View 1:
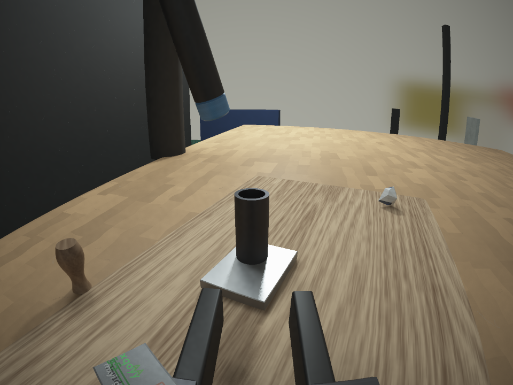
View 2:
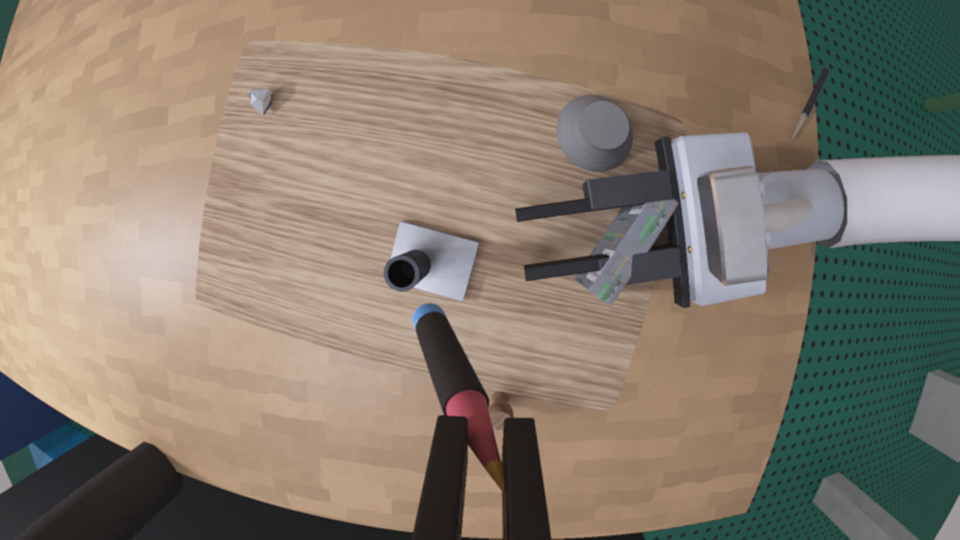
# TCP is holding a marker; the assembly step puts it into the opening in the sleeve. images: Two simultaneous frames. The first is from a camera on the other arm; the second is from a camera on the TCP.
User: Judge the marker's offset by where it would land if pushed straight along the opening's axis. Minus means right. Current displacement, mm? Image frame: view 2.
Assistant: -24.0 mm
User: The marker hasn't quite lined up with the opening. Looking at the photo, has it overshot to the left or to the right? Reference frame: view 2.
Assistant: It has overshot to the right.
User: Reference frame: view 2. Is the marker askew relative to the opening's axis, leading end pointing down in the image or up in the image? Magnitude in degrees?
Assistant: Up, 11.4 degrees
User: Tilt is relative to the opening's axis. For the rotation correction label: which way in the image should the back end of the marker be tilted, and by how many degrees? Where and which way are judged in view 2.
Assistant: Left, 18.4°
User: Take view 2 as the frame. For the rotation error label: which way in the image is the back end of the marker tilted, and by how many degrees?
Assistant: Right, 18.4°
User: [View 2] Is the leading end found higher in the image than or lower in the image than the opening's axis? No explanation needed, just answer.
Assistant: Lower
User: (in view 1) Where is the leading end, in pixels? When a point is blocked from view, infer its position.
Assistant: (215, 115)
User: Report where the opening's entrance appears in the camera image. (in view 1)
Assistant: (251, 193)
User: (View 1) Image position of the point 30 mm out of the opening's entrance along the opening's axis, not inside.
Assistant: (251, 145)
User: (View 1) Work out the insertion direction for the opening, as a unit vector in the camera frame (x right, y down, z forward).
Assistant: [0.00, 0.94, 0.34]
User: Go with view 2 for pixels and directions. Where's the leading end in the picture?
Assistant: (428, 317)
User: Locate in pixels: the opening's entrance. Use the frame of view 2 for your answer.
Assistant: (401, 273)
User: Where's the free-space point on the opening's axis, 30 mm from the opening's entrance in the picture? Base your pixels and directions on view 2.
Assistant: (388, 281)
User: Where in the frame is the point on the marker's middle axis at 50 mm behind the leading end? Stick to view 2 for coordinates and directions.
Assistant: (453, 376)
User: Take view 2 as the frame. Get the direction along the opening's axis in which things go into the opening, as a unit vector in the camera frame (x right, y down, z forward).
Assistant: [0.03, -0.13, 0.99]
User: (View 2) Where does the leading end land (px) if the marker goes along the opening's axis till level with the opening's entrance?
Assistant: (441, 296)
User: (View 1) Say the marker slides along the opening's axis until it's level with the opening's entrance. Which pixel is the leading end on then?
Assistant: (219, 207)
